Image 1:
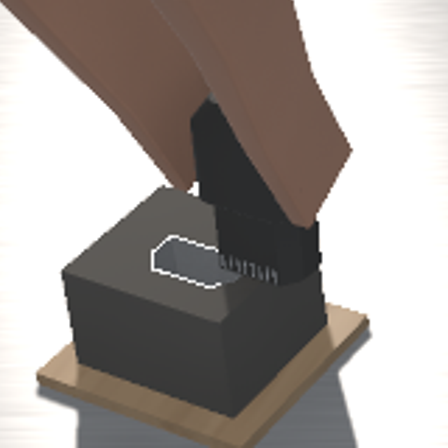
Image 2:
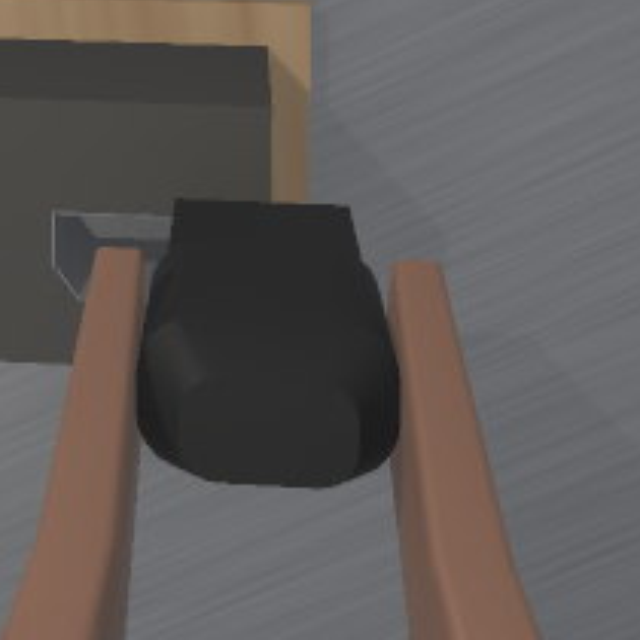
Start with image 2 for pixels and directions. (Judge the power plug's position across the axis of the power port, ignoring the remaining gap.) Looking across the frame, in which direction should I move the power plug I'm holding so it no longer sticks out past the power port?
To the left.
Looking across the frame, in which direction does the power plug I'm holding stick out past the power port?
To the right.
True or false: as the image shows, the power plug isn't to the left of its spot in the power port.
True
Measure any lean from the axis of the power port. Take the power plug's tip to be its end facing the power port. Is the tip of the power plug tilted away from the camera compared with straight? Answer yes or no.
yes
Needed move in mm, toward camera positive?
-4.7 mm
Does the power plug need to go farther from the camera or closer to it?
Farther from the camera, by 4.7 mm.
